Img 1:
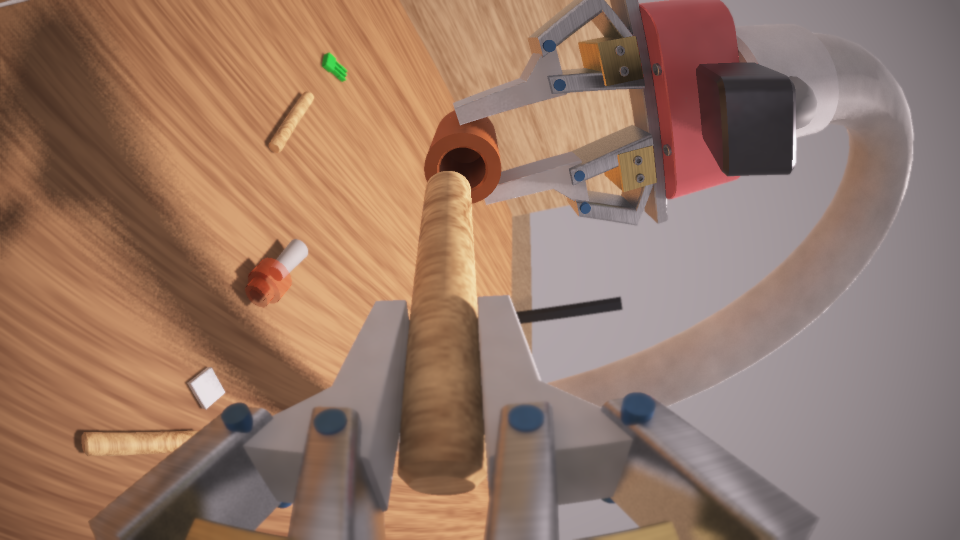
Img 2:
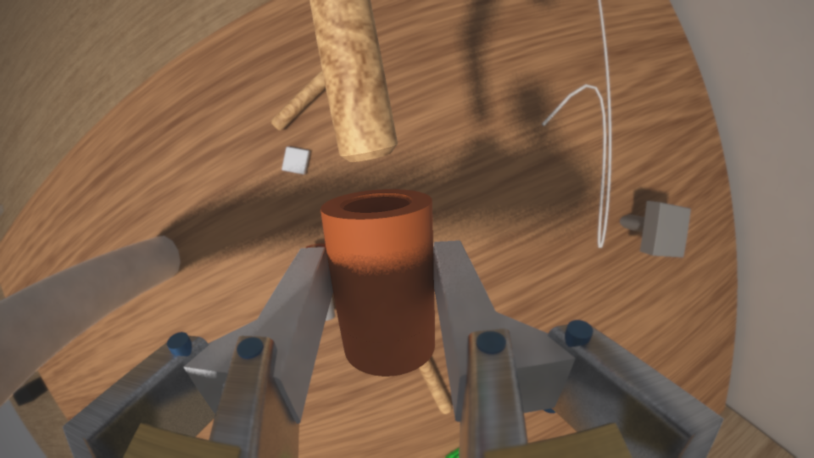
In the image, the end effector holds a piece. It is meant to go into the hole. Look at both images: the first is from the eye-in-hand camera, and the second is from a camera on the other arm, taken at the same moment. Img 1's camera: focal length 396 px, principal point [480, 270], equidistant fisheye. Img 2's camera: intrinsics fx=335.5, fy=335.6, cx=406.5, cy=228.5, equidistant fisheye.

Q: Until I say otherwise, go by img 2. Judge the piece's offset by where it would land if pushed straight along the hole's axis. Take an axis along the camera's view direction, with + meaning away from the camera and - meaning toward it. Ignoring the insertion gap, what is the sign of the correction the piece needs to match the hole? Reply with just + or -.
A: -

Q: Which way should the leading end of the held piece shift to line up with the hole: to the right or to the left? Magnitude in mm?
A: right, 0.6 mm

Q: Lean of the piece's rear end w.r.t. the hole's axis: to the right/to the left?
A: left

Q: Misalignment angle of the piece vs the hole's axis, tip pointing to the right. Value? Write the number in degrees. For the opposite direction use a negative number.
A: 7
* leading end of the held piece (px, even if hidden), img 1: [448, 187]
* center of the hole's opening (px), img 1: [462, 170]
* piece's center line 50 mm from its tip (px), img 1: [444, 293]
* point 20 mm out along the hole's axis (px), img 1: [460, 192]
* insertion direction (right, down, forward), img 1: [-0.01, -0.57, 0.82]
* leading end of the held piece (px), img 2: [370, 156]
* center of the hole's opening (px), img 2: [376, 202]
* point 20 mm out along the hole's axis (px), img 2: [370, 120]
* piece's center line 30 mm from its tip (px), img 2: [347, 43]
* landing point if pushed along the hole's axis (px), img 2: [373, 197]
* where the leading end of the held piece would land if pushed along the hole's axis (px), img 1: [450, 176]
